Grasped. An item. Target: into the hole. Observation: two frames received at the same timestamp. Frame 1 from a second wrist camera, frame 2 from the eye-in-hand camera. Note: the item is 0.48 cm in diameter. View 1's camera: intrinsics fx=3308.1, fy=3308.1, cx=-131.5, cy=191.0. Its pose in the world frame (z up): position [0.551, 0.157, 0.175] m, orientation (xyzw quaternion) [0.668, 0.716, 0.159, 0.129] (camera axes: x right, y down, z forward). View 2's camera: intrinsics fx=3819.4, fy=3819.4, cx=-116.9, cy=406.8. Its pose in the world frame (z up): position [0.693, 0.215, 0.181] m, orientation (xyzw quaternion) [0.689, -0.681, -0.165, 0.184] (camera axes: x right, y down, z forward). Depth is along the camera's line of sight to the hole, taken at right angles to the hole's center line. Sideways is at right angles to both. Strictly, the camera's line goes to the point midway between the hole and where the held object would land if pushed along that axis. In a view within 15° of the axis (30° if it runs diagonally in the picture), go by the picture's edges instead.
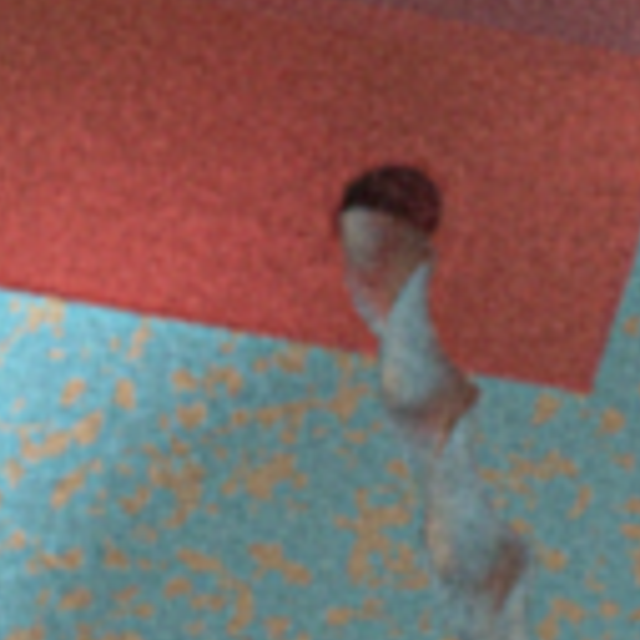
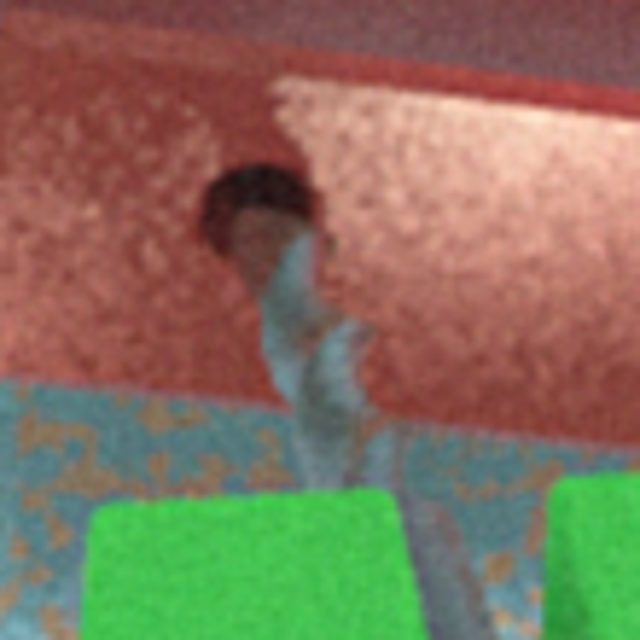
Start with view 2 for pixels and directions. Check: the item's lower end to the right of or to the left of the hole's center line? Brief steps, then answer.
Leading end at (282, 236), hole at (258, 220)
Gap along the axis ≈ 1.9 mm
Pushed straight in, it lands at (277, 218)
Its miss has a component of 19.4 px to the right
Scale that way ≈ 21.73 px/mm
Offset = 19.4 / 21.73 = 0.9 mm
Final answer: right
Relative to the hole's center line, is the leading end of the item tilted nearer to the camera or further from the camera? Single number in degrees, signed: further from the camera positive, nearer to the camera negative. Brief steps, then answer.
If it were straight, the item would be seen about 27° from end-on
It's seen about 19° from end-on
Its rear end leans 27 - 19 = 8° nearer to the camera, so its leading end points further from the camera
Final answer: 8
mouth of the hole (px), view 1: (393, 216)
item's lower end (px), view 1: (381, 233)
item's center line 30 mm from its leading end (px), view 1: (496, 610)
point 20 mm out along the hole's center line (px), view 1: (469, 396)
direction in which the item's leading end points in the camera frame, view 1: [-0.03, -0.53, 0.85]
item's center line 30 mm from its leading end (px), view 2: (368, 477)
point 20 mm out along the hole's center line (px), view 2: (311, 429)
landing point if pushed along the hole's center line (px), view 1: (375, 217)
